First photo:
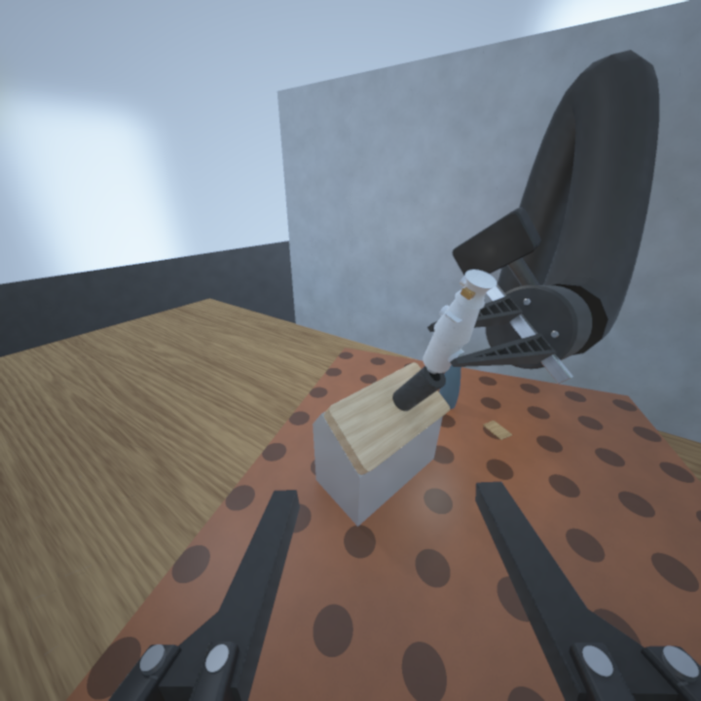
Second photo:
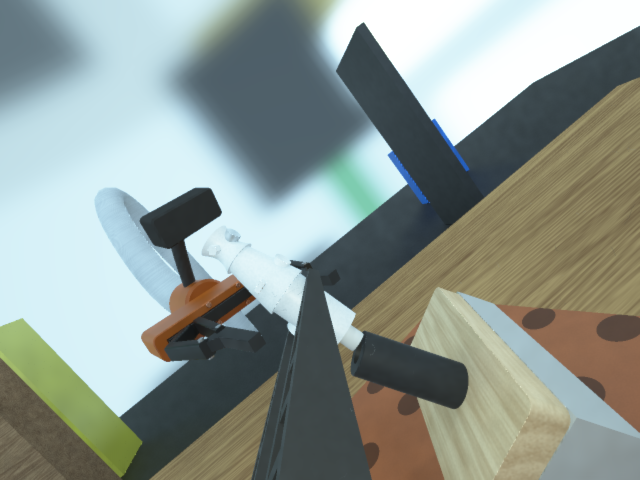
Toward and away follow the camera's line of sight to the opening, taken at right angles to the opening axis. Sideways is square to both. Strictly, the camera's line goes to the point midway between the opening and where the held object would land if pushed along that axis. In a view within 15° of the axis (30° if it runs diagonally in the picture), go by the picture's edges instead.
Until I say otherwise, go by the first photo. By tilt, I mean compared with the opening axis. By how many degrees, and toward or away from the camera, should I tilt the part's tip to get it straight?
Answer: 7.2 degrees, toward the camera.
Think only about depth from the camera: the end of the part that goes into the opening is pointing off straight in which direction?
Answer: Away from the camera
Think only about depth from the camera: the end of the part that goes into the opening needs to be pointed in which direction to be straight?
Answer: Toward the camera
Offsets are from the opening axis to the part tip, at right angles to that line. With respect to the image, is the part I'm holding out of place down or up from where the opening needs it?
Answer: up
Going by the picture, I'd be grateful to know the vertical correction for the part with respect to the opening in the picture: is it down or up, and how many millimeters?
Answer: Down, 4.3 mm
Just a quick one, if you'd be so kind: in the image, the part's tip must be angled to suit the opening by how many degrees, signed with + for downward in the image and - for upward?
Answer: -15.1°
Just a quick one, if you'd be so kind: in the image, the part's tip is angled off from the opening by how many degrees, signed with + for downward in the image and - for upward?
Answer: +15.1°
